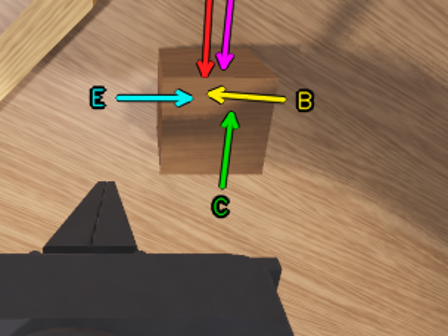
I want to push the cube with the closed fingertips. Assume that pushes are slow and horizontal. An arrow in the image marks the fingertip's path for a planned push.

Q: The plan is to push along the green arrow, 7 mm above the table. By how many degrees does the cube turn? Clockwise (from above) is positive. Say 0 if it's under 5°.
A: -15

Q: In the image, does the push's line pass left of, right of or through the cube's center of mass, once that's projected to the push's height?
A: Right of it

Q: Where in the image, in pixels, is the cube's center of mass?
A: (206, 107)

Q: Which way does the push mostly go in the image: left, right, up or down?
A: up

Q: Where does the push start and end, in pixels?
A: From (222, 186) to (231, 114)
